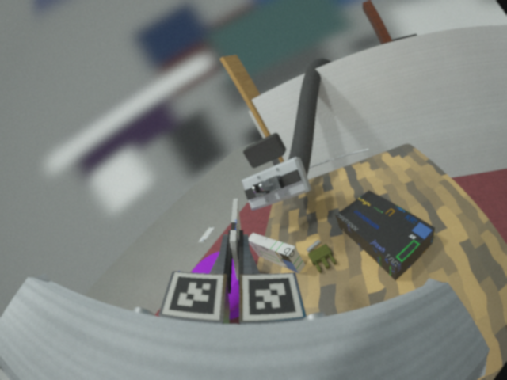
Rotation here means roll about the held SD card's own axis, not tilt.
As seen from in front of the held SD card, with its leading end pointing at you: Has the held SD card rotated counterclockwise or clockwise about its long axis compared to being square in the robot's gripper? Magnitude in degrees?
5 degrees clockwise
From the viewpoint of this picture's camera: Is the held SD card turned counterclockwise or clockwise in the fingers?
counterclockwise
